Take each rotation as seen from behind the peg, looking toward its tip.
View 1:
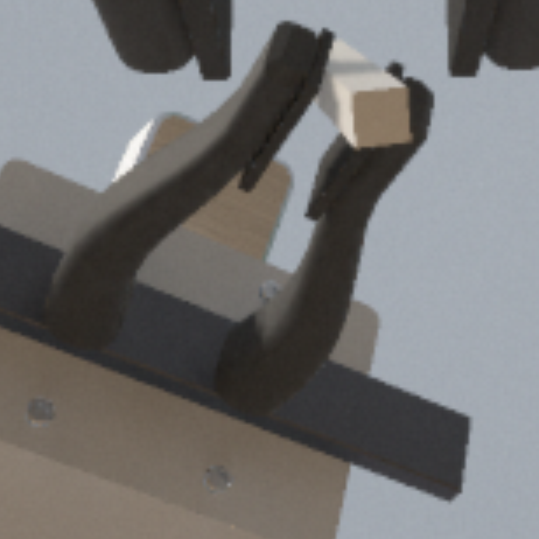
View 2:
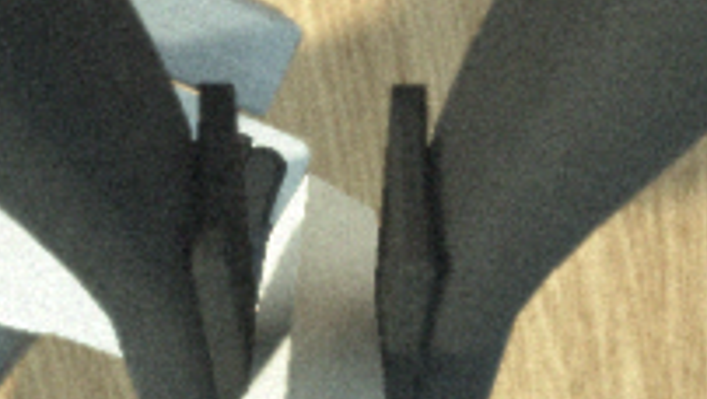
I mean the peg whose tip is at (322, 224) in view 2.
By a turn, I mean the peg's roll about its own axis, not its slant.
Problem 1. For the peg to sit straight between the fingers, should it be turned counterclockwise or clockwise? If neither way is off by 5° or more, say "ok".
Counterclockwise

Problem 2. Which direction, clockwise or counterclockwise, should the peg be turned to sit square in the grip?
Counterclockwise
